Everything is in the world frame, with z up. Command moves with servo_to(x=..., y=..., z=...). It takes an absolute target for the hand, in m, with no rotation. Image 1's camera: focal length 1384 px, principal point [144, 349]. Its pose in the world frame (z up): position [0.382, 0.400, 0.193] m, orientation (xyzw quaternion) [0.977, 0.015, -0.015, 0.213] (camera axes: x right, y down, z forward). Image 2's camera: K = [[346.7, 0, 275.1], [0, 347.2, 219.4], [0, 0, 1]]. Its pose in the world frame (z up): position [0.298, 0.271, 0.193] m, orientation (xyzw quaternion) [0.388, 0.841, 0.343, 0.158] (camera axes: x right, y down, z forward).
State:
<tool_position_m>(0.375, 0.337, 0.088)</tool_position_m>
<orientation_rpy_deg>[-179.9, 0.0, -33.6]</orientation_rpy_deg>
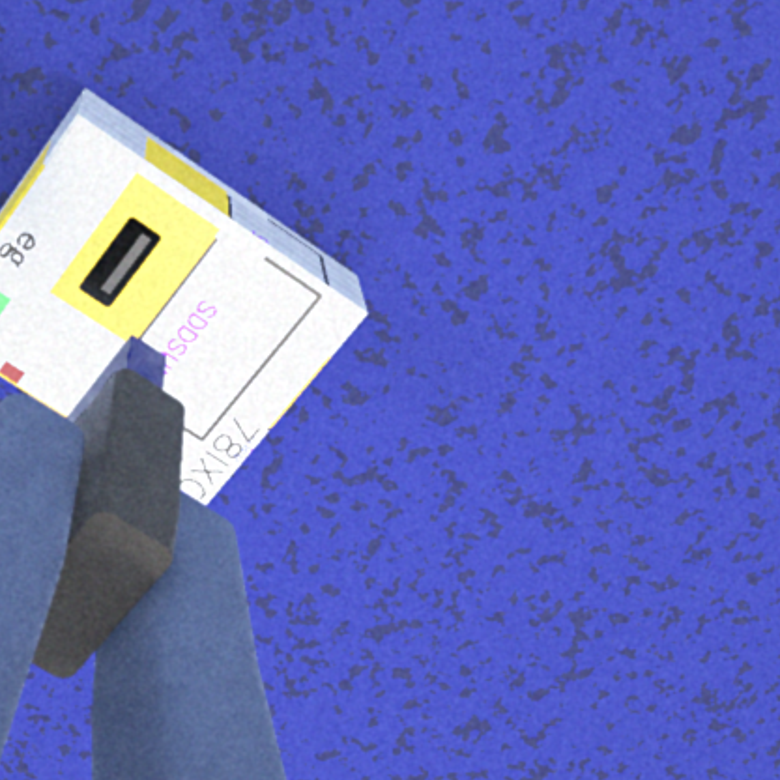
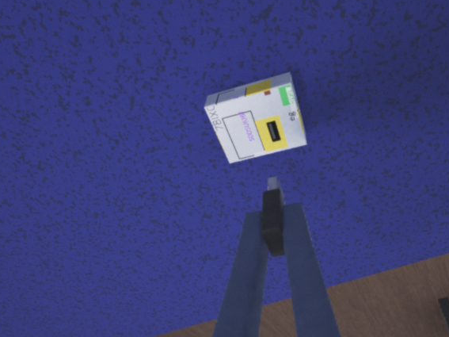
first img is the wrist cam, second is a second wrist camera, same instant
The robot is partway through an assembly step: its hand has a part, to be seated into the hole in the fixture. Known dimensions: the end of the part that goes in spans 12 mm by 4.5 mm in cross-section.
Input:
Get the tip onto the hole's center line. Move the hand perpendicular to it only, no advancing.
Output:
servo_to(x=0.373, y=0.334, z=0.088)
